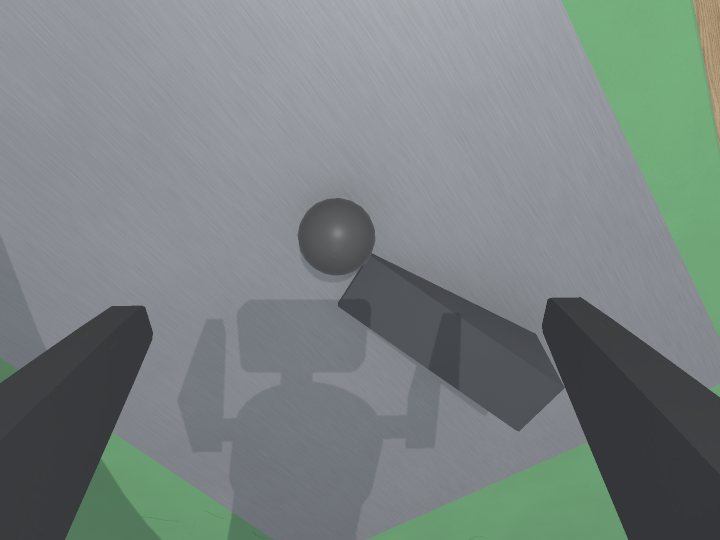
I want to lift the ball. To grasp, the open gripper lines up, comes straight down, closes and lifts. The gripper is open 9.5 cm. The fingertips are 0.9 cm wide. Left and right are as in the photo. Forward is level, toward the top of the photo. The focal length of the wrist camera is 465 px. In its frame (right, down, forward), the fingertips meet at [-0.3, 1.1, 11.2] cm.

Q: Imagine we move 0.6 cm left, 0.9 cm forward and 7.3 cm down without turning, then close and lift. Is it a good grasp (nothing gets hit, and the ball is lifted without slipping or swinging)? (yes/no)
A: no

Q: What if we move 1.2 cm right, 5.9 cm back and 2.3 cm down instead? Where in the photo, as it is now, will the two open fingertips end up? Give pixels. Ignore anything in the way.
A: [248, 417] and [522, 412]

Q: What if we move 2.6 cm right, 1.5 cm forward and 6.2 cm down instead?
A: [287, 175] and [566, 169]

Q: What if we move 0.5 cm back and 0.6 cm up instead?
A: [144, 349] and [548, 341]
